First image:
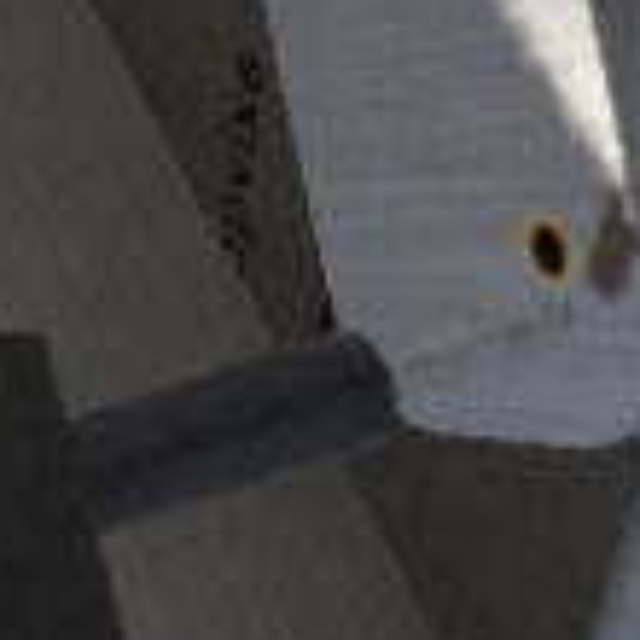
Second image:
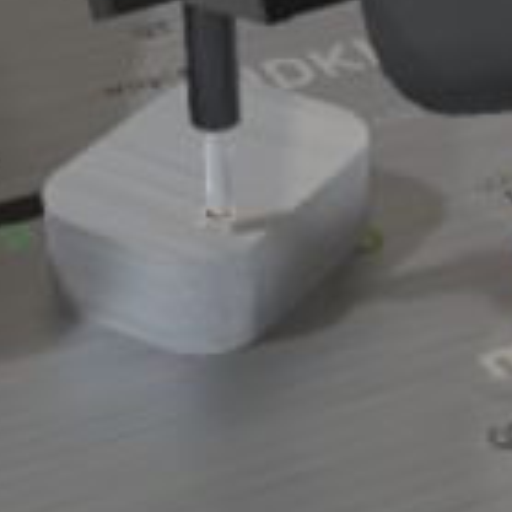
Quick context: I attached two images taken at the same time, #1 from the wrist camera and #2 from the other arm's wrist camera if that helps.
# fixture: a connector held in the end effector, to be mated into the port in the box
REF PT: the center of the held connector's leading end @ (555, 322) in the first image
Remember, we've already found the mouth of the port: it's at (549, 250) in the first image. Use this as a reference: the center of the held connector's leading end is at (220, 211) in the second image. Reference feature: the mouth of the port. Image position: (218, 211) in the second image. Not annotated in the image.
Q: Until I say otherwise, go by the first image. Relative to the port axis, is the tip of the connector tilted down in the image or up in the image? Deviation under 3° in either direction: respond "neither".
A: neither
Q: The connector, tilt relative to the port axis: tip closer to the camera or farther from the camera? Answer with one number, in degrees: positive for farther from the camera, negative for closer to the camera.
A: 0
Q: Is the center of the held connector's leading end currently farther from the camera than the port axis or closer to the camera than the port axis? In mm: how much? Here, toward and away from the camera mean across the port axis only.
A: closer, 2.8 mm
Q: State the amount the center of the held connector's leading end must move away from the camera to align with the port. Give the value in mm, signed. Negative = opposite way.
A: 2.8
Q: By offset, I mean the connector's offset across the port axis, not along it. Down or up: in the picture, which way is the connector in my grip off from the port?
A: down
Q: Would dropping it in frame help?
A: No
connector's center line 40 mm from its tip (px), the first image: (99, 474)
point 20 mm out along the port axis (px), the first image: (339, 316)
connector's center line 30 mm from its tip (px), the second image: (211, 53)
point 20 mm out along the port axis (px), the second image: (213, 110)
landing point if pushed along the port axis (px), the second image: (221, 231)
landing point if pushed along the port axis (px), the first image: (594, 309)
